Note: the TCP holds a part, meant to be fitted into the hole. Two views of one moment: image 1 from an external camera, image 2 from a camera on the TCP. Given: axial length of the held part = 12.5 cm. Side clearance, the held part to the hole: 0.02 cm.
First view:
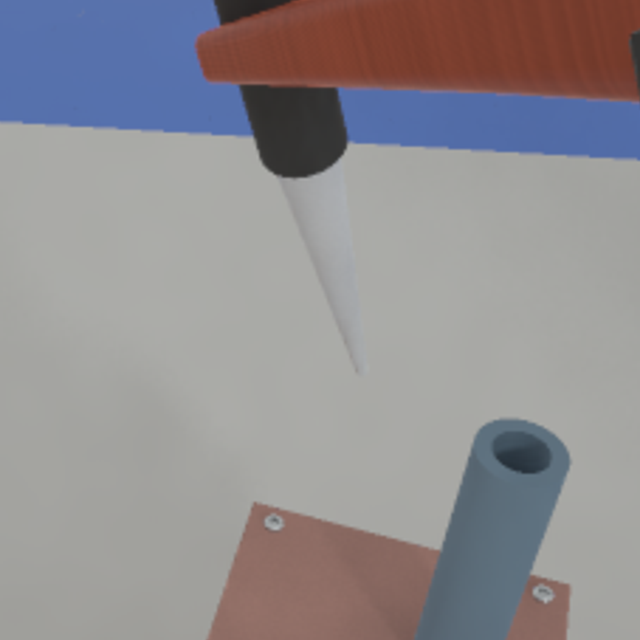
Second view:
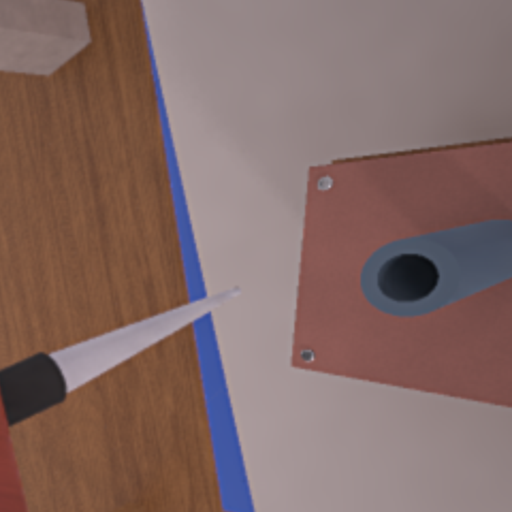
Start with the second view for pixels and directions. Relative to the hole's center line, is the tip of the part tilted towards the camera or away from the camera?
Towards
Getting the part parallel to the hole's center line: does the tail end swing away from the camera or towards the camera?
Towards
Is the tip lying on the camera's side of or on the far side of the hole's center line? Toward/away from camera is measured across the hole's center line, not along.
Far side
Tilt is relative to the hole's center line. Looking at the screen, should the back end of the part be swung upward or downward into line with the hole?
upward
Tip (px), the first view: [362, 372]
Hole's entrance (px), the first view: [521, 451]
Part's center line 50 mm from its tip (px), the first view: [304, 149]
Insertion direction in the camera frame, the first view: [-0.06, 0.75, 0.66]
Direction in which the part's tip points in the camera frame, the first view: [0.27, 0.60, 0.75]
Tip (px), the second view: [238, 290]
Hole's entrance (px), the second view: [406, 278]
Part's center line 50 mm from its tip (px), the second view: [53, 375]
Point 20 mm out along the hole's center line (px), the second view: [362, 292]
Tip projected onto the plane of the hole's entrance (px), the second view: [263, 284]
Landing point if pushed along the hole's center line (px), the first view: [351, 422]
